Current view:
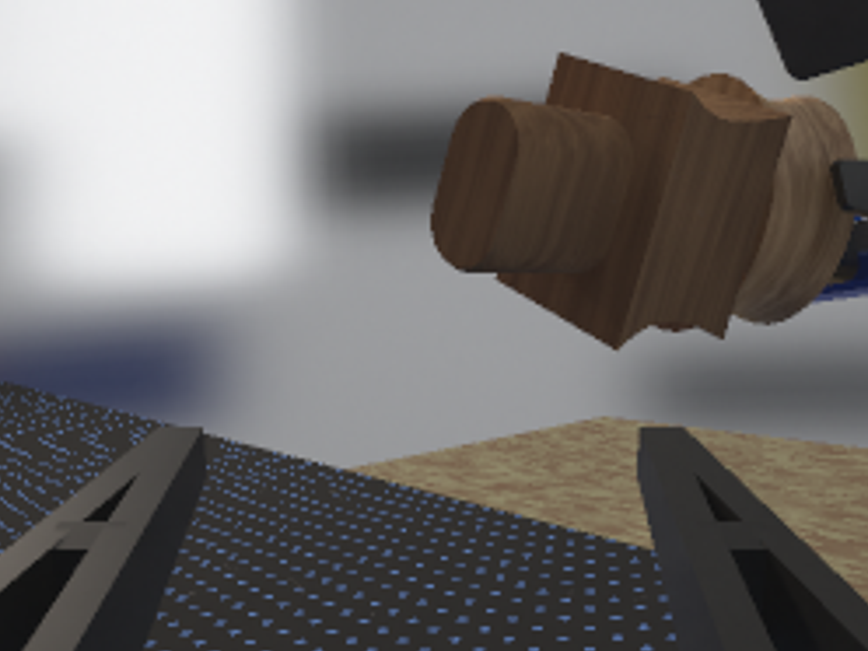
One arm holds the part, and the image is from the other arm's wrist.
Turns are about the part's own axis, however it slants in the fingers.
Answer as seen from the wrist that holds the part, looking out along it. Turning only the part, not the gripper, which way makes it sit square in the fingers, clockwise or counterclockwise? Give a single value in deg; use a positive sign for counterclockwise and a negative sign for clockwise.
-31

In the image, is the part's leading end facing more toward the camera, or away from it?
Toward

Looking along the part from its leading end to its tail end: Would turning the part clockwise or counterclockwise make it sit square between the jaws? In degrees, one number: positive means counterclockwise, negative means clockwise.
31

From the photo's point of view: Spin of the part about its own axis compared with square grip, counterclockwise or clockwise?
Clockwise

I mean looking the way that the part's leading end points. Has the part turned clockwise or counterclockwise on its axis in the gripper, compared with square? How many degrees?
Counterclockwise, 31°
